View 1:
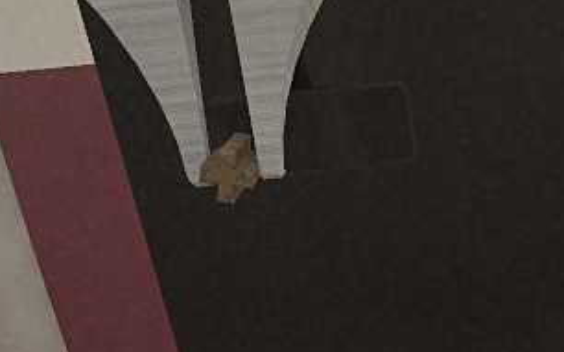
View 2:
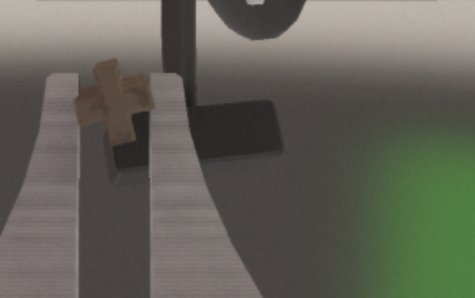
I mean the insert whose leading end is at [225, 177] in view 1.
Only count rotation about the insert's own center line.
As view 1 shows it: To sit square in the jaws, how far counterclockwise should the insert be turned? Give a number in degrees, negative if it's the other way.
14
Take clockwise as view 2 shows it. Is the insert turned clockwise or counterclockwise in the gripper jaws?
Counterclockwise
